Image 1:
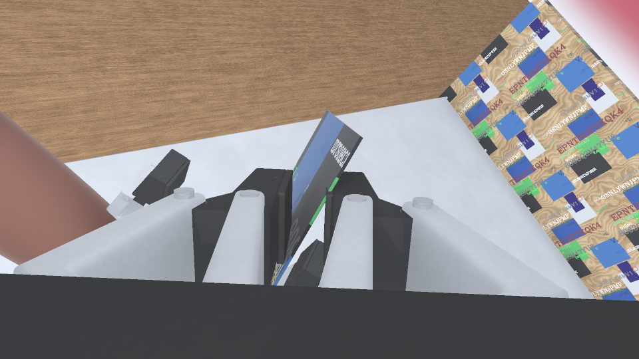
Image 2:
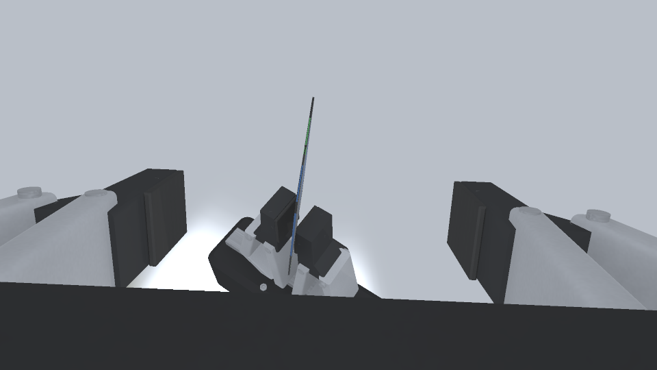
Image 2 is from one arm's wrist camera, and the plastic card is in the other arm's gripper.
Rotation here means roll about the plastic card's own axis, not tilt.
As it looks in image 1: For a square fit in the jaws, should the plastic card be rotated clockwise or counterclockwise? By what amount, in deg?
28° counterclockwise
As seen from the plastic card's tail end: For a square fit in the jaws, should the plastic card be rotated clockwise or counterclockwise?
counterclockwise
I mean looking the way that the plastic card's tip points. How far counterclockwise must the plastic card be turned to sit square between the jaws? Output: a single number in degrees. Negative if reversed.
+28
